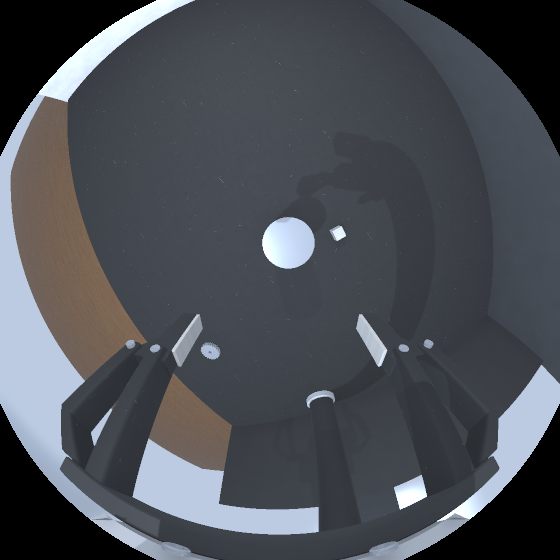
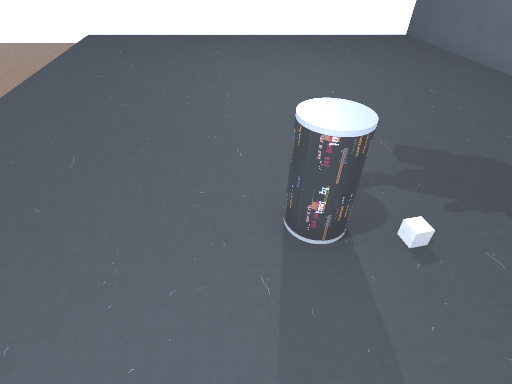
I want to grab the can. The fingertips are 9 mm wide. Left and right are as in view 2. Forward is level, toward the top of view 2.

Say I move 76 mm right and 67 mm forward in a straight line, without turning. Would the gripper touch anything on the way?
No
